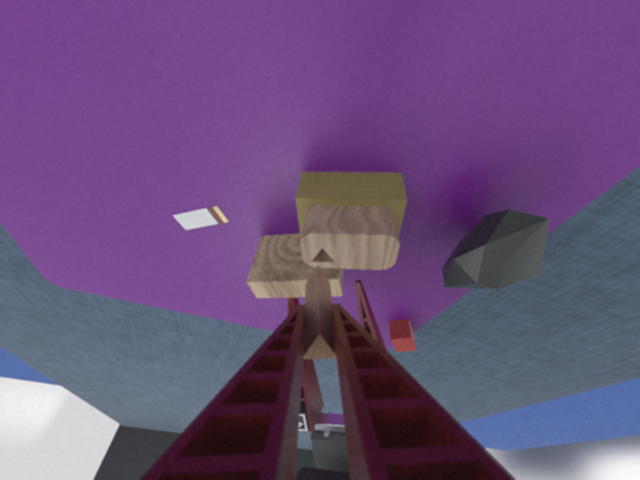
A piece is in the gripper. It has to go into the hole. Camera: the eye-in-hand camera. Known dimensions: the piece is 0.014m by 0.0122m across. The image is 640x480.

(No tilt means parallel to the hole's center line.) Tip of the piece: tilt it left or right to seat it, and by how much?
Right by 4°
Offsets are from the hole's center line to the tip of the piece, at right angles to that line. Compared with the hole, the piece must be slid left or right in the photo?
Right
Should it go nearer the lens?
No
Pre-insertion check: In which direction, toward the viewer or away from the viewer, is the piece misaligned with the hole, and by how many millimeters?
Toward the viewer, 2.1 mm
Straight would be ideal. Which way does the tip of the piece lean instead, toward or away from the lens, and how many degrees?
Away from the lens, 25°
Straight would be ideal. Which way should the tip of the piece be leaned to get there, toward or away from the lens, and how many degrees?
Toward the lens, 25°
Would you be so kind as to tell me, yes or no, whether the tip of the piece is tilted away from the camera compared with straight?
Yes
